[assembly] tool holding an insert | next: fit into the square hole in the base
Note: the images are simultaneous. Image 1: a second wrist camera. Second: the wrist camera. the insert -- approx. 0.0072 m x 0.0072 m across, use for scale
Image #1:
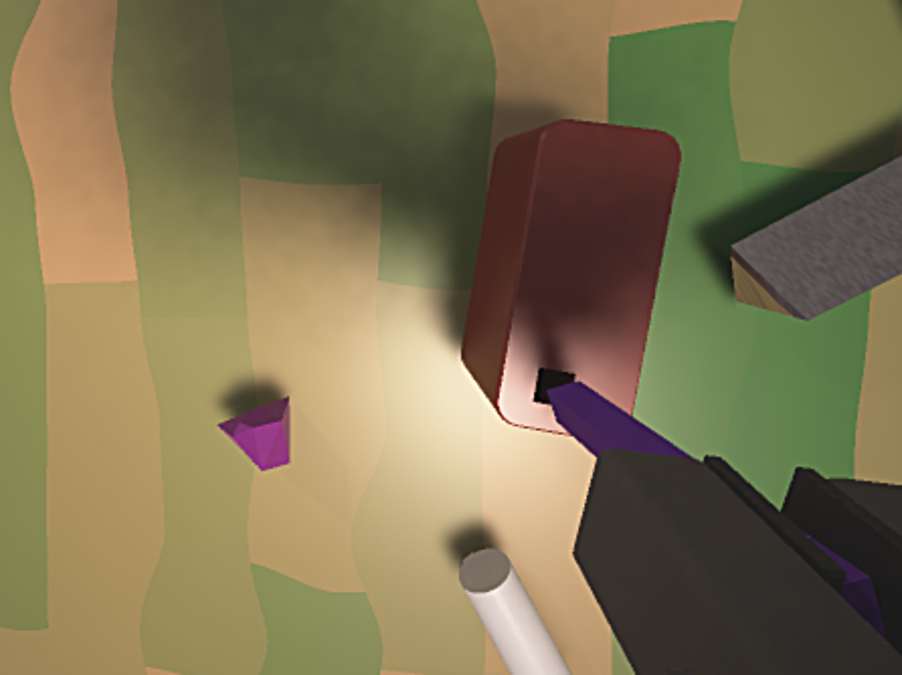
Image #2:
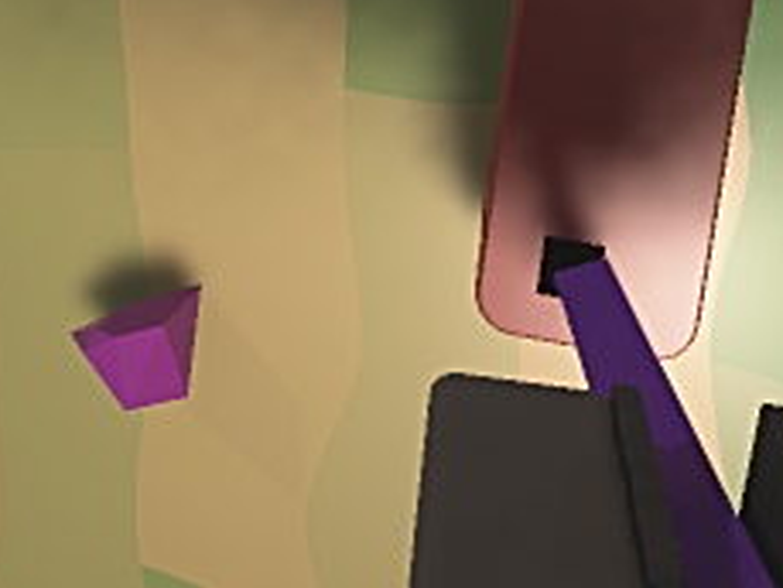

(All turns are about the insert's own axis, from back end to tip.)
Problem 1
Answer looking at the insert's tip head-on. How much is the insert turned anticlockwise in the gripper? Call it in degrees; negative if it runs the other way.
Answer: -23
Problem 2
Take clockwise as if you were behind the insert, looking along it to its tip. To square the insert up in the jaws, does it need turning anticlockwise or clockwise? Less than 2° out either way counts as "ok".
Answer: Clockwise
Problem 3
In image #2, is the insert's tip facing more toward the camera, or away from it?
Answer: Away
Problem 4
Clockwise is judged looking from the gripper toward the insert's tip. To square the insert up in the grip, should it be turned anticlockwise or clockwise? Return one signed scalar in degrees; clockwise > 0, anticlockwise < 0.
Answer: 23
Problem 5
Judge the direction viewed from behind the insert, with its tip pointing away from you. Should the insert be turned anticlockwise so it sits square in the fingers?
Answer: No
